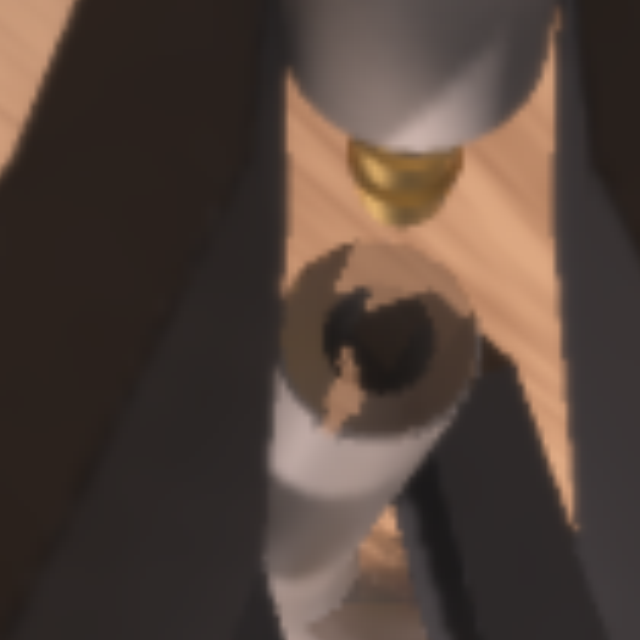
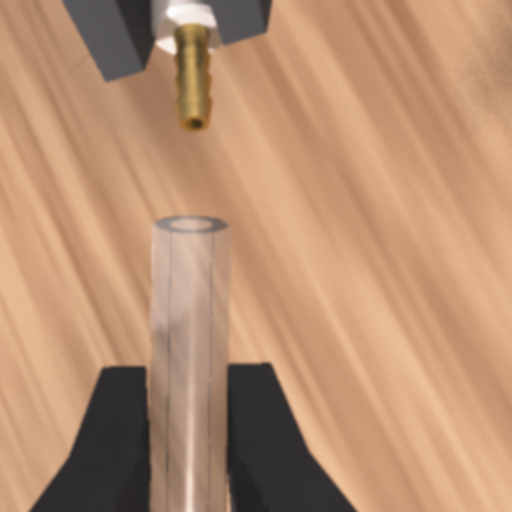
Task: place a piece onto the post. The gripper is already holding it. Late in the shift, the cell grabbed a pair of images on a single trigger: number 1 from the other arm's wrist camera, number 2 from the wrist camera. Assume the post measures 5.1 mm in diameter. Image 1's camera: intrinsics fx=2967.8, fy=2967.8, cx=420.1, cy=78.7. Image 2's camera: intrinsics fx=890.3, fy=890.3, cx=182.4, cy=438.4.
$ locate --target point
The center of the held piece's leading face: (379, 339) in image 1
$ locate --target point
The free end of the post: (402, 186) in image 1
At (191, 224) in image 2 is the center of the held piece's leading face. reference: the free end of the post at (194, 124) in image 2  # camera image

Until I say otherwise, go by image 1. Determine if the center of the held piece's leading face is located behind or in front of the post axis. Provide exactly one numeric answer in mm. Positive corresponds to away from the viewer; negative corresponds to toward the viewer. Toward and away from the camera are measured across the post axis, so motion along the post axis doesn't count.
-1
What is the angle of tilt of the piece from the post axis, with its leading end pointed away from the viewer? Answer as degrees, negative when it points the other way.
-9
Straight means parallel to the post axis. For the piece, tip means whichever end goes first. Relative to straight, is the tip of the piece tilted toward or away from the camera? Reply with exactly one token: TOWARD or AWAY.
TOWARD
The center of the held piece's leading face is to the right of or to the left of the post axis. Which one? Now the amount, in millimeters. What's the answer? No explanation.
left, 1 mm
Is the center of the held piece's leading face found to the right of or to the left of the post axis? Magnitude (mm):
left, 1 mm
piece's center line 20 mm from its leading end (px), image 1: (328, 430)
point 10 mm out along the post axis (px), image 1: (394, 281)
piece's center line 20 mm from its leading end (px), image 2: (189, 378)
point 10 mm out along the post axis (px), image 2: (197, 193)
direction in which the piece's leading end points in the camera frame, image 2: [0.02, -1.00, 0.01]
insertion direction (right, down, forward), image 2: [-0.03, -0.98, 0.19]
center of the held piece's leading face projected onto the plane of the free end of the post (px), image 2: (188, 121)
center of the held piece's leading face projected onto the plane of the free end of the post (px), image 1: (389, 205)
